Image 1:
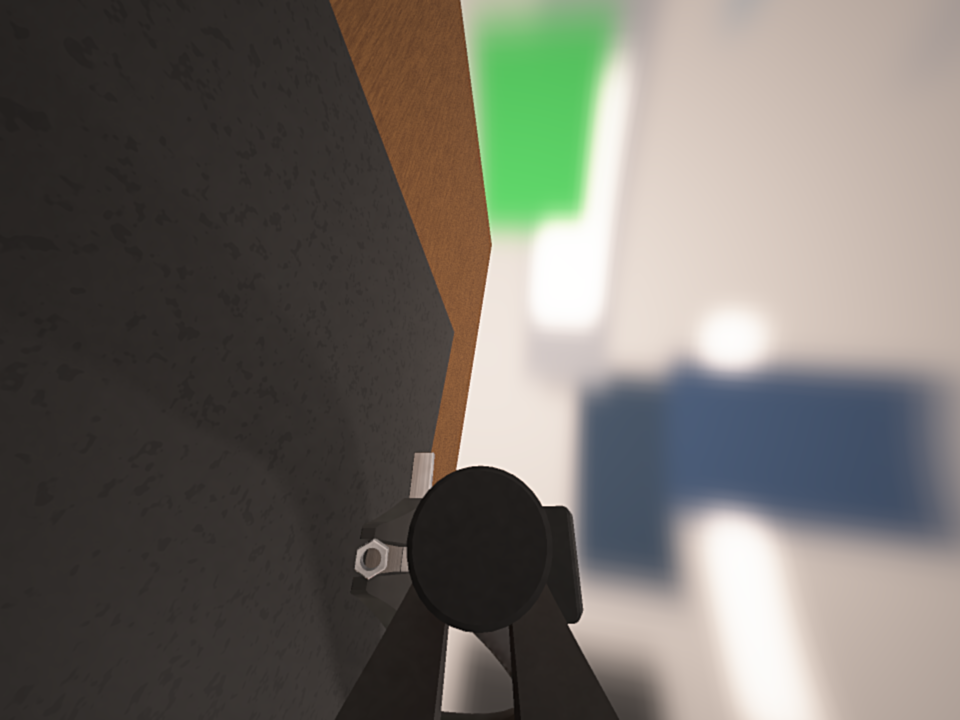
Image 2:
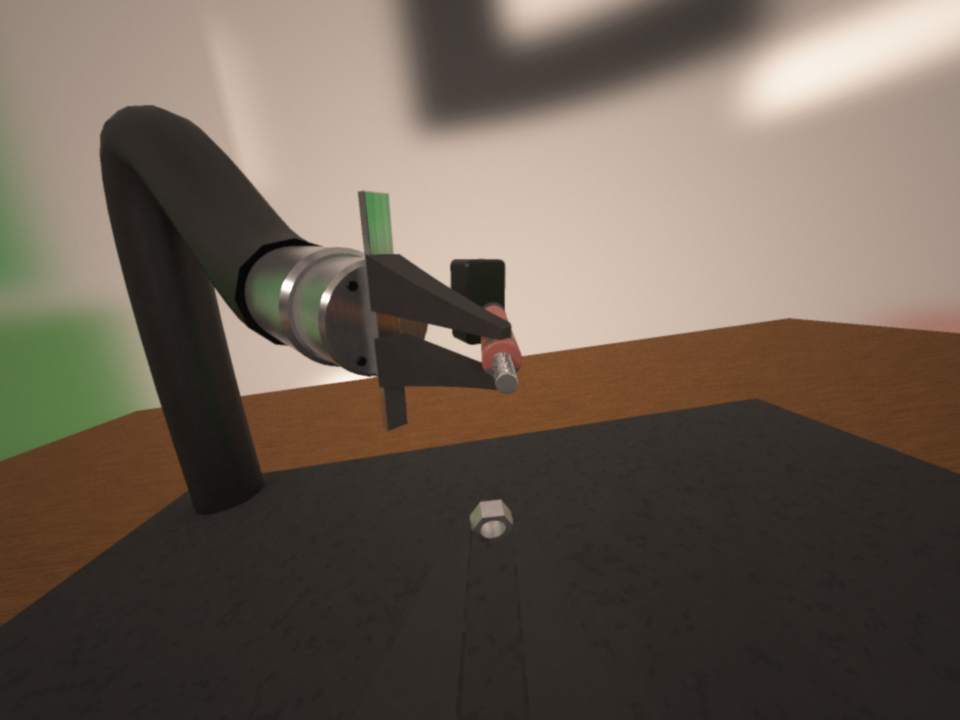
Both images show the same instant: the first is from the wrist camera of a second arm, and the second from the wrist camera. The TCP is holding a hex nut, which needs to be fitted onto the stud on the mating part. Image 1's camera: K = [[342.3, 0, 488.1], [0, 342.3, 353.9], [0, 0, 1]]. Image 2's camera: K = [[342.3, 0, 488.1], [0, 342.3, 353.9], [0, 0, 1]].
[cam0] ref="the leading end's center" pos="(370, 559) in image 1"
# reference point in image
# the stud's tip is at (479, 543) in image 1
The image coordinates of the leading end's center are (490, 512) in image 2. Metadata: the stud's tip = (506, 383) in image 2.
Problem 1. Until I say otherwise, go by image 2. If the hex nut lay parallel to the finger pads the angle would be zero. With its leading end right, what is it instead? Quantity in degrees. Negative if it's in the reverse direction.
-8

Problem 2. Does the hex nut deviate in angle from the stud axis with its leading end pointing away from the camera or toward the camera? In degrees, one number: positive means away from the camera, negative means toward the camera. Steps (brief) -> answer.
Leading end at (490, 512)
10 mm back along its center line: (495, 547)
If it were straight, that would be at (491, 543)
The difference has a component of 5.0 px away from the camera
At about 3.21 px/mm, that's 5.0 / 3.21 = 1.6 mm
Its rear end leans asin(1.6 / 10) = 9° that way, so its leading end points toward the camera
Answer: -9

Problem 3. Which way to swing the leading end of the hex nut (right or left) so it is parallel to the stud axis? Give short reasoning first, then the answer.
Leading end at (490, 512)
10 mm back along its center line: (495, 547)
If it were straight, that would be at (491, 543)
The difference has a component of 3.7 px right
At about 4.12 px/mm, that's 3.7 / 4.12 = 0.9 mm
Its rear end leans asin(0.9 / 10) = 5° that way, so its leading end points left
Answer: right

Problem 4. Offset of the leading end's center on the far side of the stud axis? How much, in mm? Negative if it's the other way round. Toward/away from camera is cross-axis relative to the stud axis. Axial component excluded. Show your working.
Leading end at (490, 512), stud at (506, 383)
Gap along the axis ≈ 5.9 mm
Pushed straight on, it lands at (489, 497)
Its miss has a component of 110.4 px away from the camera
Scale that way ≈ 3.21 px/mm
Offset = 110.4 / 3.21 = 34.4 mm
Answer: 34.4
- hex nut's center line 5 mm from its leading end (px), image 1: (372, 556)
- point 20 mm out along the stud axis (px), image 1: (479, 544)
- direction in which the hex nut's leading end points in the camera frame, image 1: [0.17, -0.39, -0.91]
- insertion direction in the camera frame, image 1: [0.02, -0.49, -0.87]
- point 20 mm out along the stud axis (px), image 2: (514, 423)
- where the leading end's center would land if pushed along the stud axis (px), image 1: (365, 559)
